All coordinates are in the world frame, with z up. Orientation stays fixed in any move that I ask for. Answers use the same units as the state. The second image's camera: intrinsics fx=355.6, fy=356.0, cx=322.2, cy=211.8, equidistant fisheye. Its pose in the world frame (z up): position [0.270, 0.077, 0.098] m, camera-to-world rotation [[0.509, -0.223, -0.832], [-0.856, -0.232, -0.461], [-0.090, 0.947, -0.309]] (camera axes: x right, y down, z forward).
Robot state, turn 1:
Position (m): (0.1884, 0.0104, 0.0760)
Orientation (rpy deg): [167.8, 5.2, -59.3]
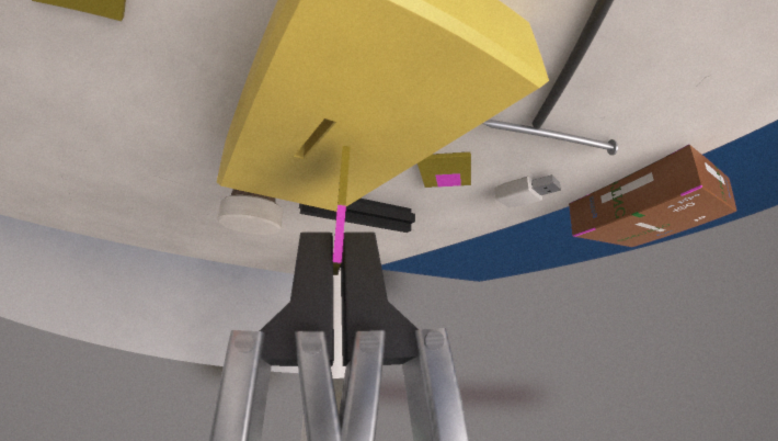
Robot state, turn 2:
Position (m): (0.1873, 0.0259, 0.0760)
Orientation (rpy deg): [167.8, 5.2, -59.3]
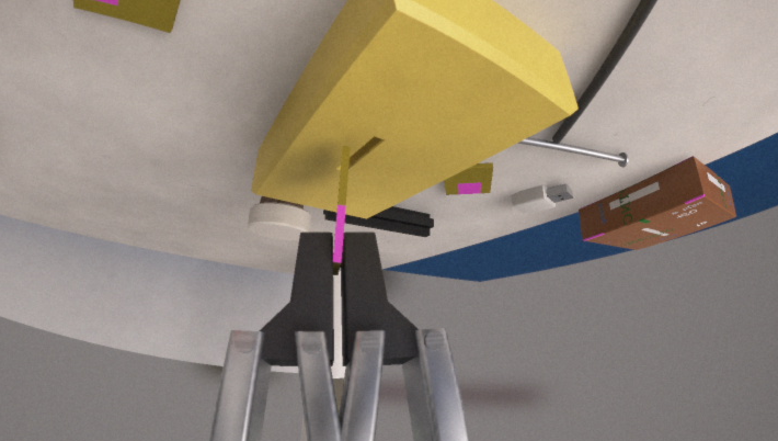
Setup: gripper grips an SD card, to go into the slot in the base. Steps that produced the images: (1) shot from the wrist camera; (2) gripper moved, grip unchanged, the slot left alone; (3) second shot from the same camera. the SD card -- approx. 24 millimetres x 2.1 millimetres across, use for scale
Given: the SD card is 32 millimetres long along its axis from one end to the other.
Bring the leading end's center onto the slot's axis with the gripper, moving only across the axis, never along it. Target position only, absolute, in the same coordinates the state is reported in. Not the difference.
(0.1894, 0.0223, 0.0760)

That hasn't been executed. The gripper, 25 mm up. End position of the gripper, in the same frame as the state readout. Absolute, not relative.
(0.1873, 0.0259, 0.1010)

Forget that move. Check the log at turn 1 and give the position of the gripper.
(0.1884, 0.0104, 0.0760)
